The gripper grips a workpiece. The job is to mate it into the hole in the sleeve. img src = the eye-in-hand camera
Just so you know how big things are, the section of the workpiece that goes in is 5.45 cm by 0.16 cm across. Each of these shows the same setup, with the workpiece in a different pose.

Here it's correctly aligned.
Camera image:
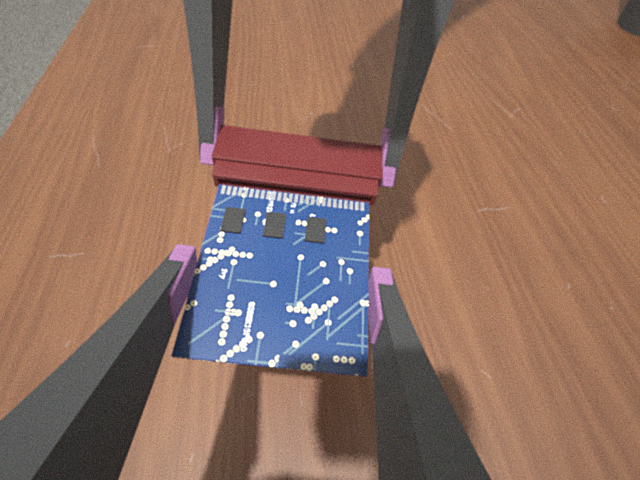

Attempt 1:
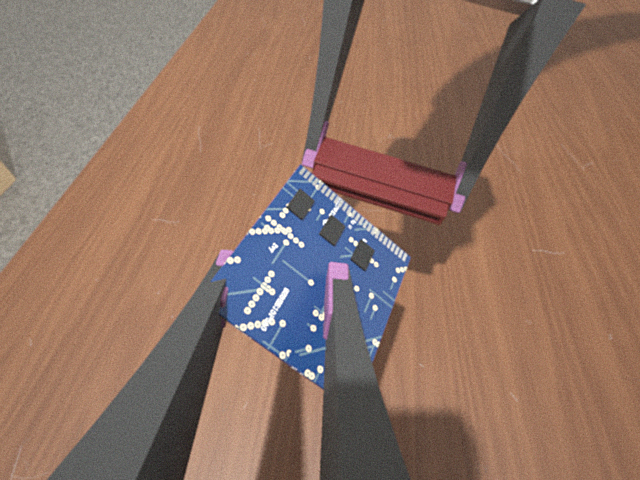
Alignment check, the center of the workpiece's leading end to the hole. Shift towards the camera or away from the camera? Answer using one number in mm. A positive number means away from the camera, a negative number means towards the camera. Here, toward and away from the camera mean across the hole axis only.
16

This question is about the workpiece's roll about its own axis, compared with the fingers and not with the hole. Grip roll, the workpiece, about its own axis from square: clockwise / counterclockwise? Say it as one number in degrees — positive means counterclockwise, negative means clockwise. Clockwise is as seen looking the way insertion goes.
-26

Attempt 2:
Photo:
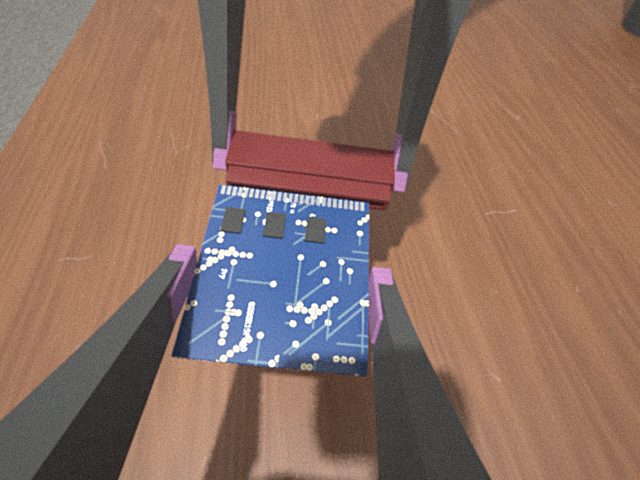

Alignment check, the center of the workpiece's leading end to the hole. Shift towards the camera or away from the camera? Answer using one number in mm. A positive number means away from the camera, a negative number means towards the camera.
1

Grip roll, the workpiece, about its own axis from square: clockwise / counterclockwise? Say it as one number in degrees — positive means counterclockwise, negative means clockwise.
0

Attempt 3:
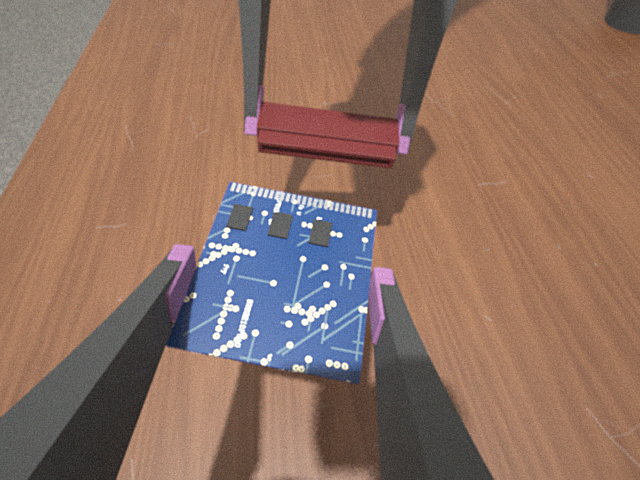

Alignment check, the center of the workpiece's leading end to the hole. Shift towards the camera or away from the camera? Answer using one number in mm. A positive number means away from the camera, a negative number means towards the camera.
11

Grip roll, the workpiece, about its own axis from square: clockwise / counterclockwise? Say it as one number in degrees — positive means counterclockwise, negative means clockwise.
0

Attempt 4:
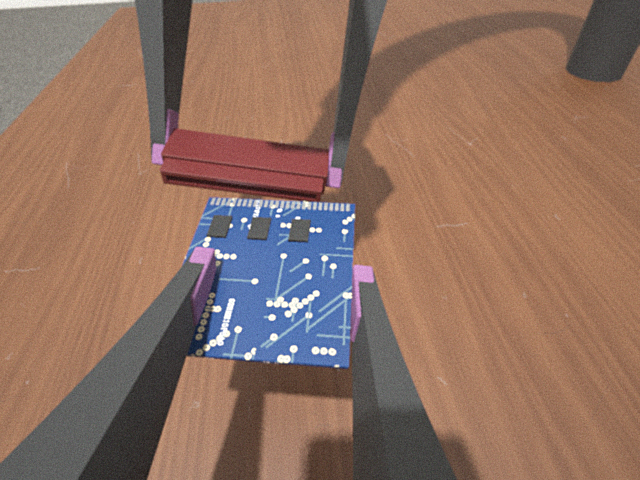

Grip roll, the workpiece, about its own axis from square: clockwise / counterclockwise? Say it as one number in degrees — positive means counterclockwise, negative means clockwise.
7
